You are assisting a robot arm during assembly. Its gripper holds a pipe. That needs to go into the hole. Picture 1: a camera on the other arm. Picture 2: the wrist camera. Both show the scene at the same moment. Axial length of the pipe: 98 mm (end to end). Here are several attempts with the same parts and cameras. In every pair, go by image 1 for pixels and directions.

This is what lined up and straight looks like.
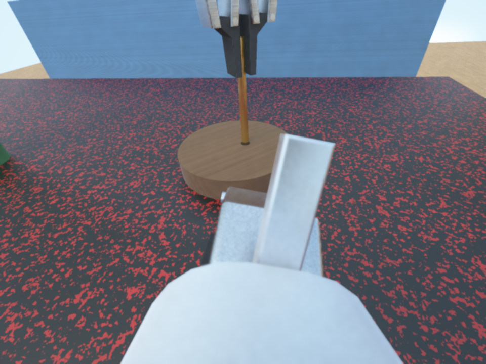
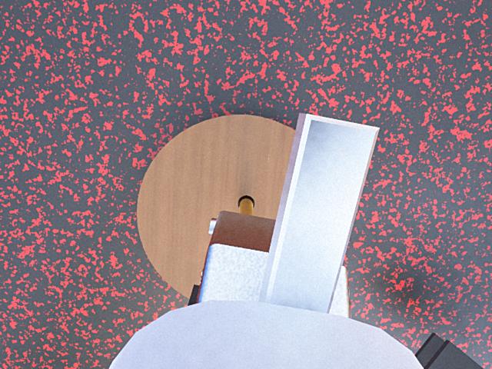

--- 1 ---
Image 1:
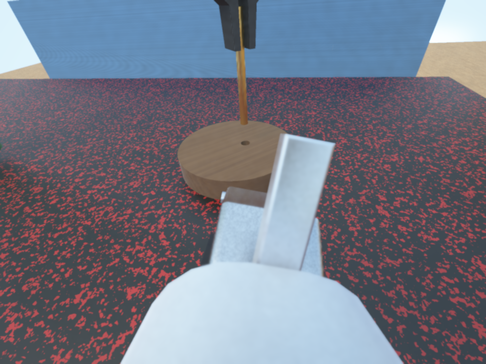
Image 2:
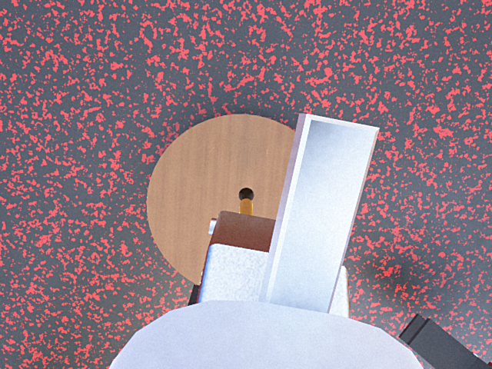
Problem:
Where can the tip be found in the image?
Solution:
(244, 123)

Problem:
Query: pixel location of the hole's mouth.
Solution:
(245, 143)

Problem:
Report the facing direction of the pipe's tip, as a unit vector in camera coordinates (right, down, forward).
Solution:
[0.05, 0.77, 0.63]

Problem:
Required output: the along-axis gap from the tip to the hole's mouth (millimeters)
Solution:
23.5 mm

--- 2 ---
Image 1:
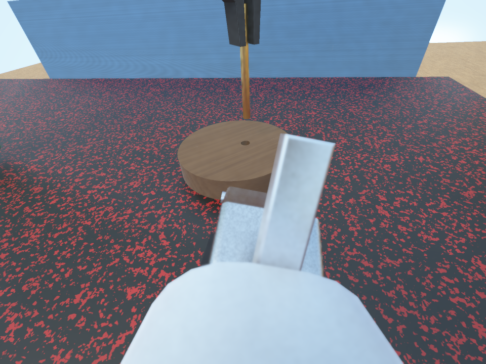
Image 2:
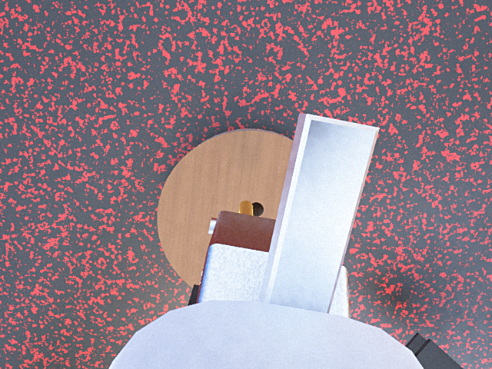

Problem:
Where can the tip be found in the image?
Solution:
(246, 117)

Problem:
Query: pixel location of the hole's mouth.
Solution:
(245, 143)

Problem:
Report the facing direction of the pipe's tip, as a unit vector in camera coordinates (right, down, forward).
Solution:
[0.04, 0.78, 0.63]

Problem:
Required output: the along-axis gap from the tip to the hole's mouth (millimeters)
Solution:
24.8 mm

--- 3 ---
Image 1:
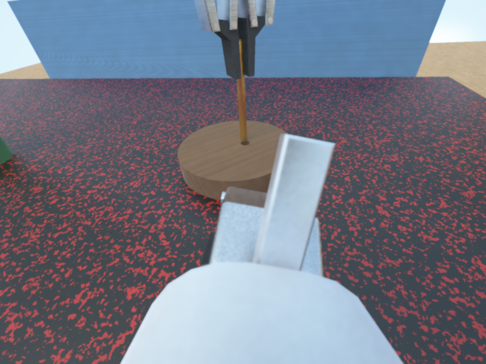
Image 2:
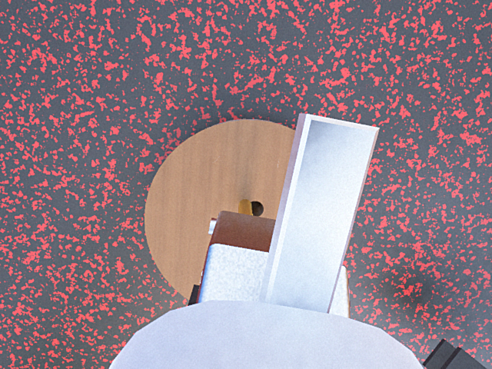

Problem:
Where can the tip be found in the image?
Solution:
(243, 140)

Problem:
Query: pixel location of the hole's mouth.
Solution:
(245, 143)

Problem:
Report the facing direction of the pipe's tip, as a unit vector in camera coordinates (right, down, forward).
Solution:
[0.05, 0.77, 0.64]

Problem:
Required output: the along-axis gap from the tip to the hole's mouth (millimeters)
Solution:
0.2 mm
